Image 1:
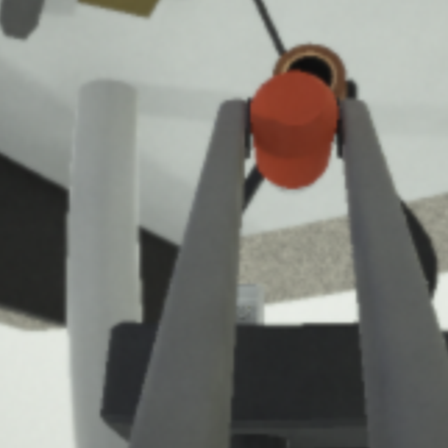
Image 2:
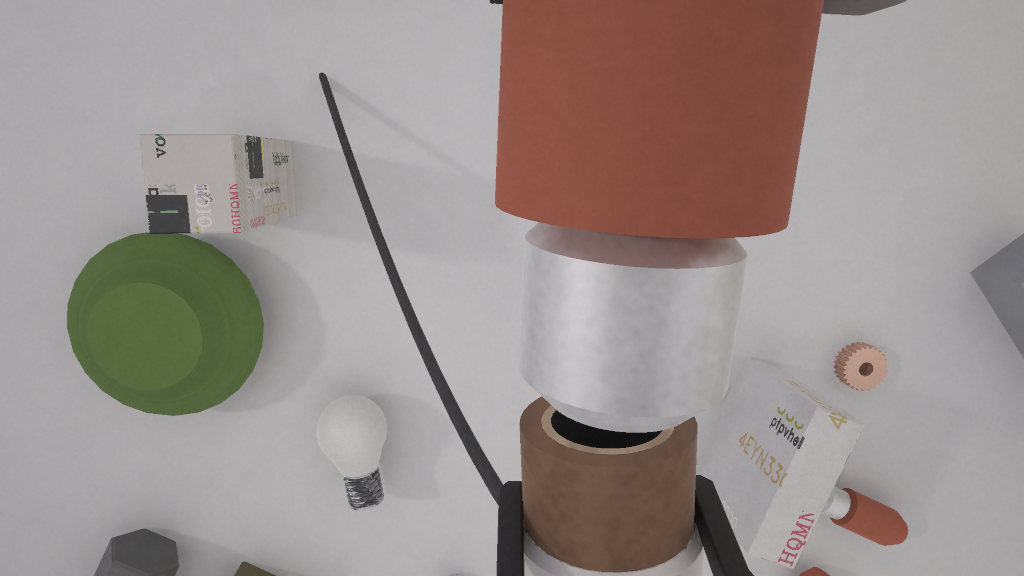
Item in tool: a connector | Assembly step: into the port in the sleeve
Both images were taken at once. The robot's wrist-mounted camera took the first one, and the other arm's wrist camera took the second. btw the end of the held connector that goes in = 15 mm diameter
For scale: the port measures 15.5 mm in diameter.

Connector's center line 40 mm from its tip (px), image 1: (294, 112)
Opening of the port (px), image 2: (607, 420)
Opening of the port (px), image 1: (309, 76)
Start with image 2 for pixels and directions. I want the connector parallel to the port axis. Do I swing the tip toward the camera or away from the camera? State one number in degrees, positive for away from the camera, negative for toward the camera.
1
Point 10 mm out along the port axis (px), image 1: (307, 62)
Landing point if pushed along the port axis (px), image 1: (297, 192)
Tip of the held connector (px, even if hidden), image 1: (292, 170)
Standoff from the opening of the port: 21.7 mm
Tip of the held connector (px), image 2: (618, 398)
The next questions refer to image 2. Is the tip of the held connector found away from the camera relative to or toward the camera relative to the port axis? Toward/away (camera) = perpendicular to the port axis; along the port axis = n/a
Toward
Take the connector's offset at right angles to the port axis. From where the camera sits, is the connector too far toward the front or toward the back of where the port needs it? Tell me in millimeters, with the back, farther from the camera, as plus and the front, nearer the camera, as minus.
-38.5 mm
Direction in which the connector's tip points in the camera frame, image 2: [-0.05, 0.96, 0.27]
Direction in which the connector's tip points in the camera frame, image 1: [0.01, 0.44, 0.90]
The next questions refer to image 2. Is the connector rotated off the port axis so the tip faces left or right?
Left
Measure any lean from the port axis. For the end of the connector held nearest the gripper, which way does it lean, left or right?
right
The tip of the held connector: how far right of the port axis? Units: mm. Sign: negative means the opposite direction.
1.0
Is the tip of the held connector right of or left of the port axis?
Right
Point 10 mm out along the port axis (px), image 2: (606, 352)
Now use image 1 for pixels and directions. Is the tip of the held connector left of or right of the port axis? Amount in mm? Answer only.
Left, 9.6 mm
